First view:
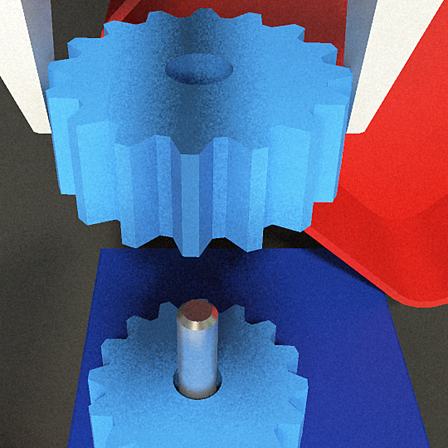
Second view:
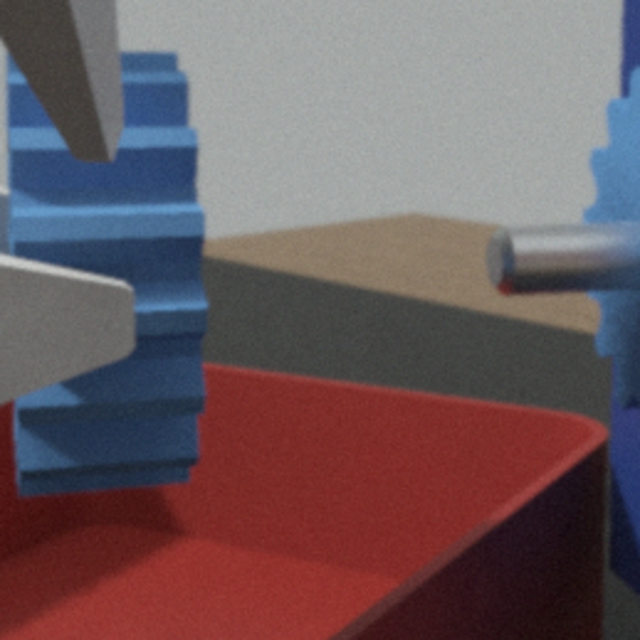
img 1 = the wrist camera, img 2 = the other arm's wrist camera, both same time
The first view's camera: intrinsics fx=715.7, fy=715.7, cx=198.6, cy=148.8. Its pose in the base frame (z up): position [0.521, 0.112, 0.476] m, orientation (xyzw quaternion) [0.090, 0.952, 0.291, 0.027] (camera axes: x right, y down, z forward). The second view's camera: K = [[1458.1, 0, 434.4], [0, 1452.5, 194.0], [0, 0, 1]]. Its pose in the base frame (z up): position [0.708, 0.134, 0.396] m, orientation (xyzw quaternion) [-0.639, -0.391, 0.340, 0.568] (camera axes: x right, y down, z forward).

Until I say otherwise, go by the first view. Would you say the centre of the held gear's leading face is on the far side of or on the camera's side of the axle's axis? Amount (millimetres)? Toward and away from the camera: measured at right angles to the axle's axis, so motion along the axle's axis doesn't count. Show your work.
The first view: leading end at (199, 161), axle at (197, 310)
The second view: leading end at (177, 266), axle at (493, 261)
Let g be the gap along the axis, d the offset away from the first view's camera, and s the offset to the right in the first view
s ≈ 0.4 mm
In the first view it looks 27.5 mm out along the axis: 0.69 g + 0.73 d = 27.5
In the second view it looks -1.1 mm across the axis (down is positive): 0.98 d - 0.18 s = -1.1
Solving: g = 41.0 mm, d = -1.0 mm
Final answer: Camera's side, 1.0 mm
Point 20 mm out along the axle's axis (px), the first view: (197, 242)
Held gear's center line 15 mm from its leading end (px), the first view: (199, 92)
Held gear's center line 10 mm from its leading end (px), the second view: (94, 269)
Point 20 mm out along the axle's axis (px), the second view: (345, 267)
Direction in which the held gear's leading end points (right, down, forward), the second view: [0.96, -0.03, 0.29]
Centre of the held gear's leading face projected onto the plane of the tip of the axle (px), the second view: (493, 253)
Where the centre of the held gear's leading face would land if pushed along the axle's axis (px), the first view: (199, 313)
